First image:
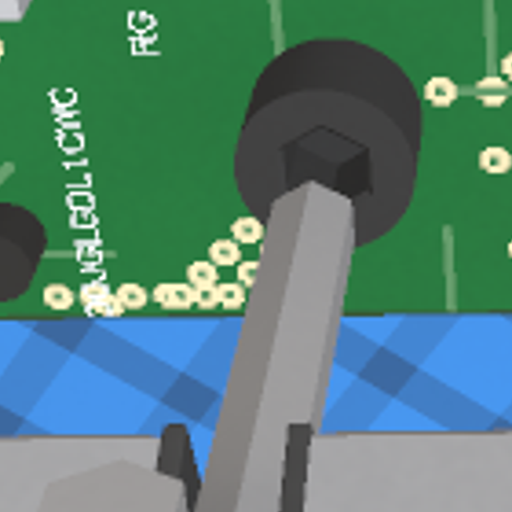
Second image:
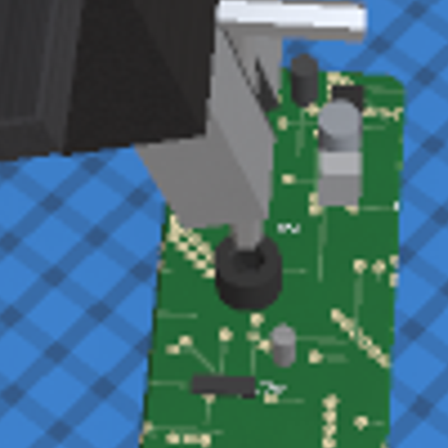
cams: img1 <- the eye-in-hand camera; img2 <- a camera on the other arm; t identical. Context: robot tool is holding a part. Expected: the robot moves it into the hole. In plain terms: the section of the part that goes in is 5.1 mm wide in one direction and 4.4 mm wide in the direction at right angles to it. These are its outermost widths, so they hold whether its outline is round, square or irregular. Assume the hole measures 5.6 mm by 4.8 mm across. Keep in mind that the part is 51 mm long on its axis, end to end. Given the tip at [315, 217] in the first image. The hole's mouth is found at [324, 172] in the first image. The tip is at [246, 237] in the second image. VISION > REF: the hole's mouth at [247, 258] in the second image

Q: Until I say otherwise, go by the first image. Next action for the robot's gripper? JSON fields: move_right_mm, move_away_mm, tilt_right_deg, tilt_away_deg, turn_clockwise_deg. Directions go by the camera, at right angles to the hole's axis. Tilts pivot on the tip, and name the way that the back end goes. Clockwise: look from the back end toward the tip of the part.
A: {"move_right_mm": 0.0, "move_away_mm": 0.0, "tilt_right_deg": 0, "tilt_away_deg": 0, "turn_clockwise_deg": 0}
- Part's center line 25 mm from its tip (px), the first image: [257, 484]
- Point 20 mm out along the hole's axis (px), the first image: [284, 360]
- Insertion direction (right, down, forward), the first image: [-0.01, -0.54, 0.84]
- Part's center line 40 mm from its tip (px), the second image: [237, 60]
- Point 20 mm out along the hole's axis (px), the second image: [242, 179]
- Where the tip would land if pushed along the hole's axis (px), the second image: [247, 258]
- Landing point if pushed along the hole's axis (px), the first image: [324, 171]
